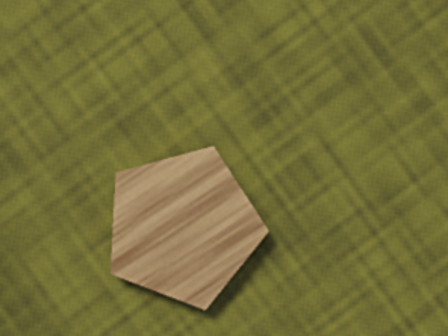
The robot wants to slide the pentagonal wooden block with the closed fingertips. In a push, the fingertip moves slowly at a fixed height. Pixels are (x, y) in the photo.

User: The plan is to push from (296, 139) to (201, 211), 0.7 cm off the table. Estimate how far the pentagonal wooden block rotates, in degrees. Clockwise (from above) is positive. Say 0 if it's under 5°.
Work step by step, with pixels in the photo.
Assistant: In the photo, it goes mostly left.
The center of mass is at (182, 226).
The push's line passes through the center of mass.
Pushing left, through the center of mass, slides it with almost no turn.
Answer: 0
